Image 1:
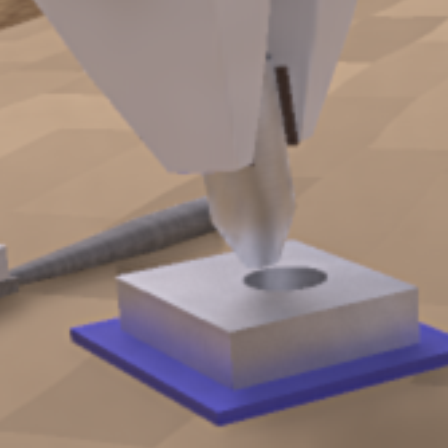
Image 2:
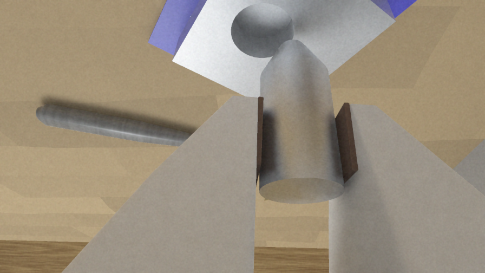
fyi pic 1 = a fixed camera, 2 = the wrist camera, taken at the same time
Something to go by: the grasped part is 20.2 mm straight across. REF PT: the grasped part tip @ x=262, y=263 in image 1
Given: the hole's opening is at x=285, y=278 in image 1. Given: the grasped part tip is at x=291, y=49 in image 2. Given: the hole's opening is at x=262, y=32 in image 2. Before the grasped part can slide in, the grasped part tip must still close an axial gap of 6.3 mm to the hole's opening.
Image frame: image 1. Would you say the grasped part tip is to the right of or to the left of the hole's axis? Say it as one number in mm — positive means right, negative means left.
-5
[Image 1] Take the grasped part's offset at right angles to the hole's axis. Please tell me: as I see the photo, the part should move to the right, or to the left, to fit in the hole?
To the right
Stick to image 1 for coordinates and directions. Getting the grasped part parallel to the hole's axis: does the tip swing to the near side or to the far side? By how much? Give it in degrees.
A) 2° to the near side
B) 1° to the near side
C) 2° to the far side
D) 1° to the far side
C
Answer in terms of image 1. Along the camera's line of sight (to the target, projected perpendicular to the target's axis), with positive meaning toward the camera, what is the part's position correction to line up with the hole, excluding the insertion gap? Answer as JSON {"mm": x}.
{"mm": -8}
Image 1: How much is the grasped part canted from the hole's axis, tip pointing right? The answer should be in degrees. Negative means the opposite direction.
6
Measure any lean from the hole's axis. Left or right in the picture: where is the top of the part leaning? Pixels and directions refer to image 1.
Left
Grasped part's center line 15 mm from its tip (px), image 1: x=251, y=201
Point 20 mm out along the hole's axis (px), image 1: x=281, y=197
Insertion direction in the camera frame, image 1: [0.04, 0.92, 0.38]
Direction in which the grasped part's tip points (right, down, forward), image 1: [0.15, 0.92, 0.35]
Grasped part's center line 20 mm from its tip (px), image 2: x=295, y=101
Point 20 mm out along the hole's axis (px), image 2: x=261, y=75
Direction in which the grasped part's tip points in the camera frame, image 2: [0.03, -0.88, 0.48]
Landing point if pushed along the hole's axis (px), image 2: x=290, y=37
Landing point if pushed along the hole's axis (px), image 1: x=263, y=289
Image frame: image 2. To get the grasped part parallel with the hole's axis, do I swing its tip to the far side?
Yes
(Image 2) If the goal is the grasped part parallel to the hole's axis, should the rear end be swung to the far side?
No
